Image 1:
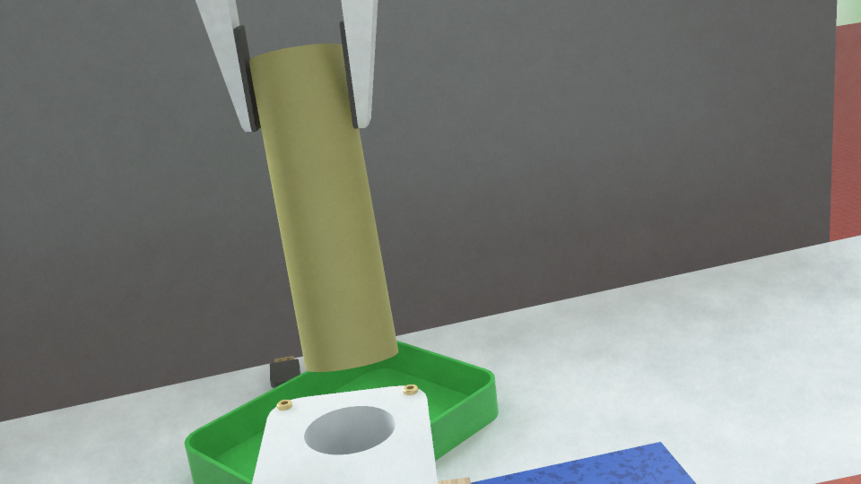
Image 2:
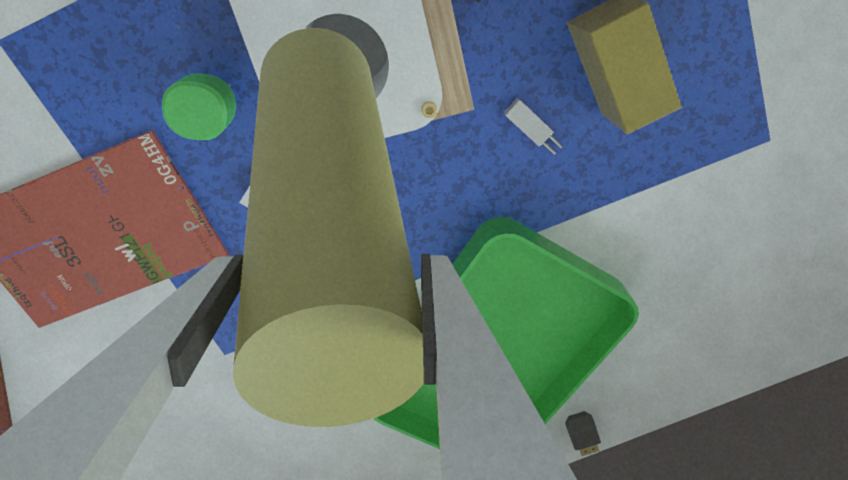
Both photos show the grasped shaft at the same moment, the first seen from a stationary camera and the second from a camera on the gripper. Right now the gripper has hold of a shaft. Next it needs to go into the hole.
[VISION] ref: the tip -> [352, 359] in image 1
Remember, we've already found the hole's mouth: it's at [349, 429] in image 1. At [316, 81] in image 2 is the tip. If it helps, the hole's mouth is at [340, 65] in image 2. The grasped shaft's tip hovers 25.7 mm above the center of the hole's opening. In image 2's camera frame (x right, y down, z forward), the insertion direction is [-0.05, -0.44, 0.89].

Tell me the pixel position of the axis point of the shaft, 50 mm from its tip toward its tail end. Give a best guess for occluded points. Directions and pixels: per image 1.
[324, 205]
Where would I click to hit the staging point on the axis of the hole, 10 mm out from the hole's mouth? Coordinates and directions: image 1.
[345, 402]
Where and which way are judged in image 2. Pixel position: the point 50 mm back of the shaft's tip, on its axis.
[323, 188]
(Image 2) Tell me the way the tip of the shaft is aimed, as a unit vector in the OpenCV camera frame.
[-0.16, -0.65, 0.74]
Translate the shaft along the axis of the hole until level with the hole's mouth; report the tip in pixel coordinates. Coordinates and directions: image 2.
[325, 64]
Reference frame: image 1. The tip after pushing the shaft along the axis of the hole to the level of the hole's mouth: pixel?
[363, 429]
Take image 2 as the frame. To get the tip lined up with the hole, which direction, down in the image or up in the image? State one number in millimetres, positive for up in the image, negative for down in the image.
-0.1
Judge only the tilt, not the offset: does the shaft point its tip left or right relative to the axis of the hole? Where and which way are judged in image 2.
Left
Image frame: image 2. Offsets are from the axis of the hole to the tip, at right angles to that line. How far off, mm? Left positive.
4.6 mm
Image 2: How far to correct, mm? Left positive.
-4.6 mm
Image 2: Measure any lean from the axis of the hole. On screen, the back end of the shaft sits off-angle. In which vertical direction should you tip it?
Up
